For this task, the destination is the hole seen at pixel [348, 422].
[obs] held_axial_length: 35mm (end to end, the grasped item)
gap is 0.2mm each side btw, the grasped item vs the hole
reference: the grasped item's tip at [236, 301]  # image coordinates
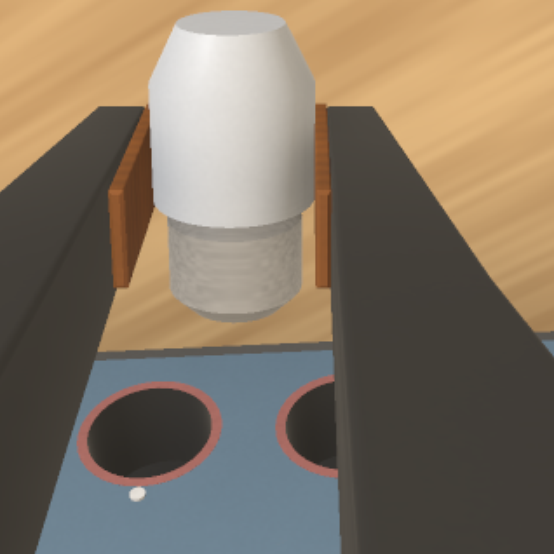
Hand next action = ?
Tilt the grasped item's back end 5 degrees left and 11 degrees to the near side, pivoting on its tip. Shift the grasped item 12.7 mm right and 1.2 mm to the near side. Then guide it straight in.
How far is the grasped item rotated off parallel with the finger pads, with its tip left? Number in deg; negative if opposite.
0
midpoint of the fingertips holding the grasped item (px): [237, 143]
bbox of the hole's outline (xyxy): [285, 379, 411, 470]
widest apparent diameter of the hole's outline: 125 px
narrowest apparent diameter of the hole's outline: 90 px
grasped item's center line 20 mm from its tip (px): [233, 149]
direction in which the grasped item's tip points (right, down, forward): [0.00, 0.95, 0.31]
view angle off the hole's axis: 46 degrees
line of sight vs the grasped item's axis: 63 degrees
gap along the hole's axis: 21.1 mm
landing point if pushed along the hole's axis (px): [252, 427]
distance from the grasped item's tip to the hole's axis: 12.7 mm
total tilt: 12 degrees
